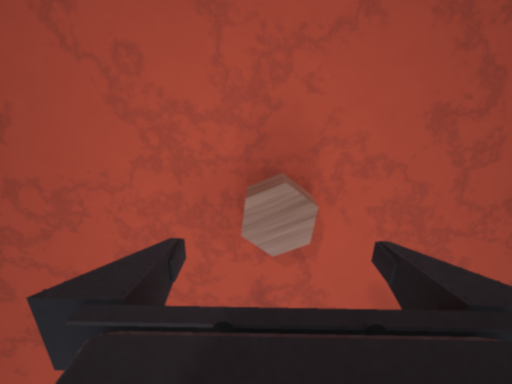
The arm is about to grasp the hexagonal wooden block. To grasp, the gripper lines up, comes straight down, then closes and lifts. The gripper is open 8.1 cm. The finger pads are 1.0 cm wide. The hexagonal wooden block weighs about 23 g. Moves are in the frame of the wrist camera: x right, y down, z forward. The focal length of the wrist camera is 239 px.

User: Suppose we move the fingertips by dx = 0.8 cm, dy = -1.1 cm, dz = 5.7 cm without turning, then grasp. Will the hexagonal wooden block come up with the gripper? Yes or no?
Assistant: Yes
